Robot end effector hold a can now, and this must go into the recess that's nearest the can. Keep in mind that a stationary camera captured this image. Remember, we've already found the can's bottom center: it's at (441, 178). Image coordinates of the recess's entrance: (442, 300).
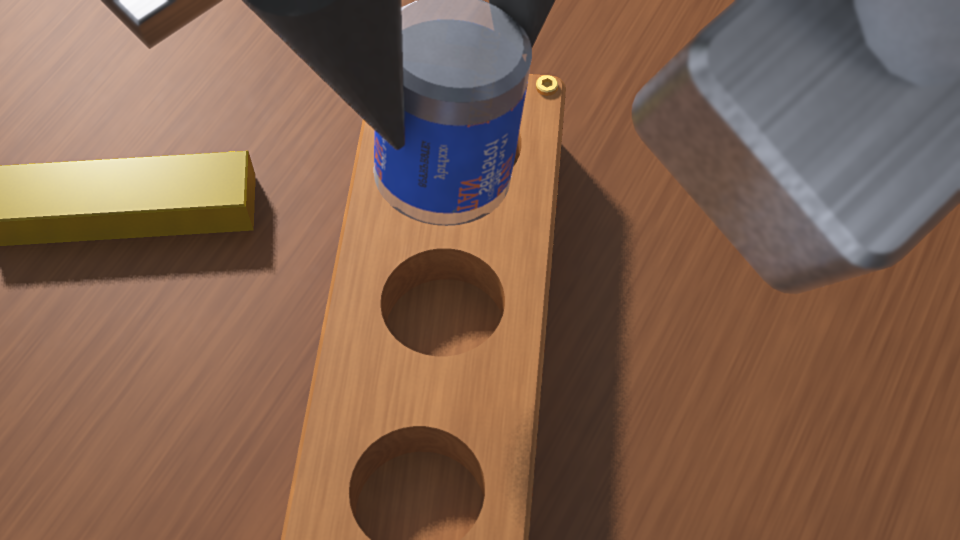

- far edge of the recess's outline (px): (439, 248)
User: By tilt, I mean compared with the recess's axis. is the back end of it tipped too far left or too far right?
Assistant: right
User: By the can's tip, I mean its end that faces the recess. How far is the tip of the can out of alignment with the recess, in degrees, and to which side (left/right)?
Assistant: 6 degrees, left
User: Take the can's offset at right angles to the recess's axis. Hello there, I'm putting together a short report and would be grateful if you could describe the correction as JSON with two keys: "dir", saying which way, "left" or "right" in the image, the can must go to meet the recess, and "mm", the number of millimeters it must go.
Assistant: {"dir": "left", "mm": 2}
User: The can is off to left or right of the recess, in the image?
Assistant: Right
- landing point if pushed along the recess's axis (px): (448, 279)
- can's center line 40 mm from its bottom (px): (455, 46)
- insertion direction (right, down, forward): [0.01, 0.52, 0.86]
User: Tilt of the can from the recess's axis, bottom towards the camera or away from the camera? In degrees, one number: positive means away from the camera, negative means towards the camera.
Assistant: -5
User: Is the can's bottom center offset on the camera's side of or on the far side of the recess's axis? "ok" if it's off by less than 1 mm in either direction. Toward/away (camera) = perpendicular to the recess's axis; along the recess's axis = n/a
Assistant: far side
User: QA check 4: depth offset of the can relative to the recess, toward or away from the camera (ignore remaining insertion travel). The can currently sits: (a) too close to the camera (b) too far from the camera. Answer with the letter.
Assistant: b
